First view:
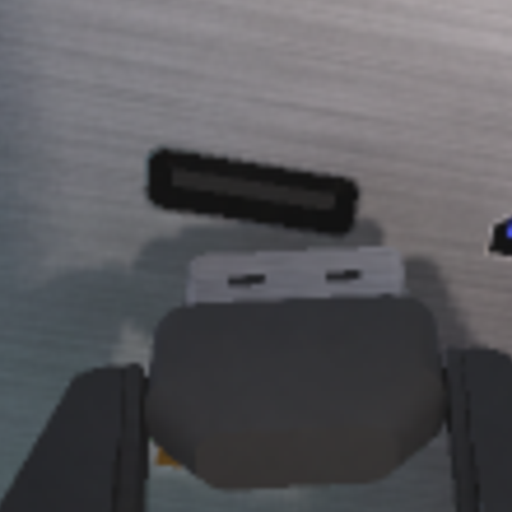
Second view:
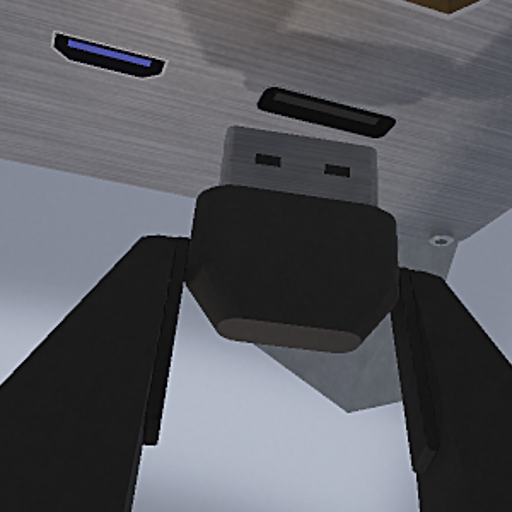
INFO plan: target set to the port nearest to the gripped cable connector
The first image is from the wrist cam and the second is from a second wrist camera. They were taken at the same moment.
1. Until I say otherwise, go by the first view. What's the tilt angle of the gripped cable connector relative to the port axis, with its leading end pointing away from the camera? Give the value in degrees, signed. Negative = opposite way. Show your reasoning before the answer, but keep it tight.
If it were straight, the gripped cable connector would be seen about 26° from end-on
It's seen about 32° from end-on
Its back end leans 32 - 26 = 6° away from the camera, so its leading end points toward the camera
Answer: -6

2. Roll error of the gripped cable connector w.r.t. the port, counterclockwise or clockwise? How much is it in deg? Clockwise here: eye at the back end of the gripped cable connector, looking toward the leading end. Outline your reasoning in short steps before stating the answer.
Across its leading end, its midline runs from [191, 280] to [403, 270]
Matched to the port, that would run from [190, 262] to [401, 288]
So it's rolled about 11° counterclockwise
Answer: Counterclockwise, 11°

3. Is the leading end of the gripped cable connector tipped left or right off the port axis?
Left

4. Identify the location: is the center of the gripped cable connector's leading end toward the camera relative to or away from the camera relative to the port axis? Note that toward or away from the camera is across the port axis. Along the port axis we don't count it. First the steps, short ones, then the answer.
The first view: leading end at [297, 275], port at [253, 193]
The second view: leading end at [300, 148], port at [327, 113]
Let g be the gap along the axis, d the offset away from the first view's camera, and s the offset to the right in the first view
s ≈ 5.6 mm
In the first view it looks 6.9 mm out along the axis: 0.39 g + 0.92 d - 0.05 s = 6.9
In the second view it looks 4.8 mm out along the axis: 0.82 g - 0.52 d - 0.23 s = 4.8
Solving: g = 9.8 mm, d = 3.7 mm
Answer: Away
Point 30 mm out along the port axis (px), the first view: [226, 330]
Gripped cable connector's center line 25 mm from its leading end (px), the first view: [297, 435]
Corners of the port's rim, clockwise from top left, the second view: [267, 84], [400, 118], [380, 139], [253, 108]
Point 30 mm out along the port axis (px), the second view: [324, 302]
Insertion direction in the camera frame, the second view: [0.04, -0.89, 0.46]
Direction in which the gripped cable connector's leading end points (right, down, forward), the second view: [0.05, -0.83, 0.56]
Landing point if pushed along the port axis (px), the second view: [302, 90]
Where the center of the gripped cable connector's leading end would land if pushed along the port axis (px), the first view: [302, 234]

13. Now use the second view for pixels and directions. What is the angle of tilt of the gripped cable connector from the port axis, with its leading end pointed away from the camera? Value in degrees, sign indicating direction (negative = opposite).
7

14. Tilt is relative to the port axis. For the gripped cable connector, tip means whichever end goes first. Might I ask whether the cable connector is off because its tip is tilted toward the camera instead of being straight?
No
